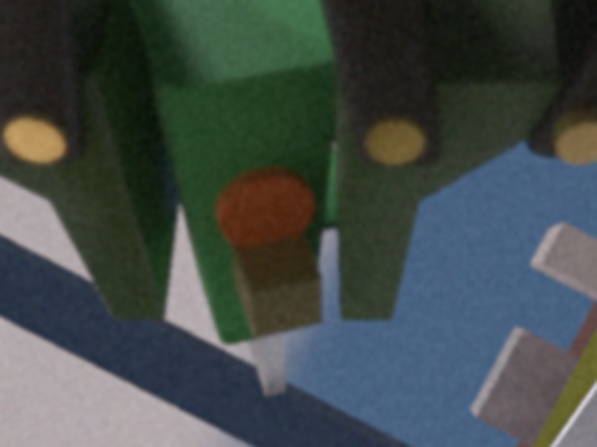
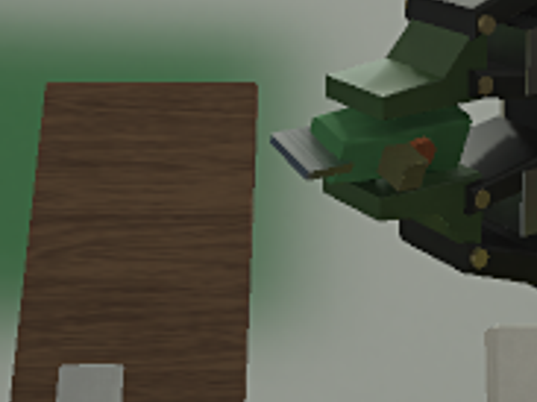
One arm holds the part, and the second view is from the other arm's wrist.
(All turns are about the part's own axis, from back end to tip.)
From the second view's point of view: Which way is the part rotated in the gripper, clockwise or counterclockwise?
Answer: Clockwise
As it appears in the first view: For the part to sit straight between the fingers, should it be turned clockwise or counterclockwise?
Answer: Clockwise
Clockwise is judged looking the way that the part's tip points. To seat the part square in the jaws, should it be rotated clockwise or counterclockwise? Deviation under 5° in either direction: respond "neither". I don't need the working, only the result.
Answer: Clockwise
